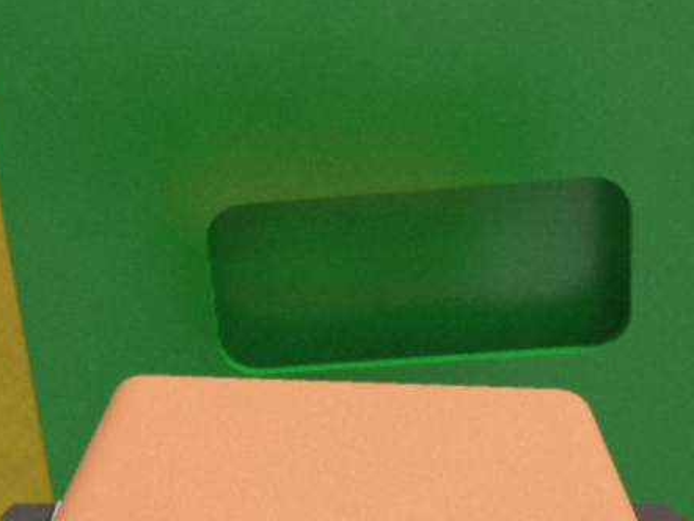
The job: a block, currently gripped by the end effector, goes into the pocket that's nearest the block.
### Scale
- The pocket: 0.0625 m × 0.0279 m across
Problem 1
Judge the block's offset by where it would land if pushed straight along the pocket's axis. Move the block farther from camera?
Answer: No

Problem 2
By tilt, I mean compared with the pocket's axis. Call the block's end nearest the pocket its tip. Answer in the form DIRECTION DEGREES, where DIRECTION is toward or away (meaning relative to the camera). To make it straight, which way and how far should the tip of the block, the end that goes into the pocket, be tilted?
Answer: toward 1.9

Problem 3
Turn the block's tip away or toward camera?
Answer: toward

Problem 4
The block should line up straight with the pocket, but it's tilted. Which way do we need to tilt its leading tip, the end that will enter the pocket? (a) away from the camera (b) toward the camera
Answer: b

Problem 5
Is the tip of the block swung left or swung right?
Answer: It's swung right.

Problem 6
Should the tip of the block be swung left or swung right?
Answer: It should be swung left.

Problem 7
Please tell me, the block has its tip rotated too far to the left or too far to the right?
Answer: Too far to the right.

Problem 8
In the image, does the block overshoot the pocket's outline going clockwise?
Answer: Yes.

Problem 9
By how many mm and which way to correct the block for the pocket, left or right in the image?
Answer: 13.6 mm right

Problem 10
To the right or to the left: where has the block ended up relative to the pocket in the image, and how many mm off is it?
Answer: To the left, 13.6 mm
